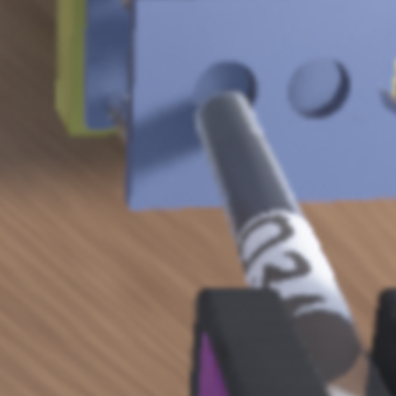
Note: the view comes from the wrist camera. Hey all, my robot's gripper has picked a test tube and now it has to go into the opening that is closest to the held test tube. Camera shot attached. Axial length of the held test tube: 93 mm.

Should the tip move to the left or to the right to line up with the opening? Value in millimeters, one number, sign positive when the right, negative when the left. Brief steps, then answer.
Tip at [222, 114], opening at [225, 92]
Gap along the axis ≈ 0.7 mm
Pushed straight in, it lands at [221, 113]
Its miss has a component of 3.3 px to the left
Scale that way ≈ 6.11 px/mm
Offset = 3.3 / 6.11 = 0.5 mm
Answer: 0.5

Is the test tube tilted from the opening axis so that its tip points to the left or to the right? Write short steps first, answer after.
Tip at [222, 114]
50 mm back along its center line: [280, 258]
If it were straight, that would be at [339, 242]
The difference has a component of 55.7 px to the left
At about 8.16 px/mm, that's 55.7 / 8.16 = 6.8 mm
Its tail end leans asin(6.8 / 50) = 8° that way, so its tip points to the right
Answer: right

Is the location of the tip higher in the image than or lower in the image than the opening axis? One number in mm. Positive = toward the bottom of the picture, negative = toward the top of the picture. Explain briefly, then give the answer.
Tip at [222, 114], opening at [225, 92]
Gap along the axis ≈ 0.7 mm
Pushed straight in, it lands at [221, 113]
Its miss has a component of 21.0 px toward the bottom of the picture
Scale that way ≈ 5.99 px/mm
Offset = 21.0 / 5.99 = 3.5 mm
Answer: 3.5

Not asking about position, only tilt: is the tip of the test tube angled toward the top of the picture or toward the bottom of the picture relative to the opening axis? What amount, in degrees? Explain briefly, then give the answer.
Tip at [222, 114]
50 mm back along its center line: [280, 258]
If it were straight, that would be at [339, 242]
The difference has a component of 16.2 px toward the bottom of the picture
At about 7.7 px/mm, that's 16.2 / 7.7 = 2.1 mm
Its tail end leans asin(2.1 / 50) = 2° that way, so its tip points toward the top of the picture
Answer: up, 2°

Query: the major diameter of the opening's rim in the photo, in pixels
67 px

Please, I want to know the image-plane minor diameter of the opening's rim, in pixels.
60 px

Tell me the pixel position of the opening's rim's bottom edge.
[223, 123]

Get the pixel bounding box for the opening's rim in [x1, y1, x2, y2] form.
[193, 60, 257, 123]

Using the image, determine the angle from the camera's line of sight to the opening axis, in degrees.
23°

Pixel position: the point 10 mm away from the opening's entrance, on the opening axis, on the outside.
[244, 111]

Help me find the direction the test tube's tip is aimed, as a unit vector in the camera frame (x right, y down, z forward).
[0.04, -0.38, 0.93]
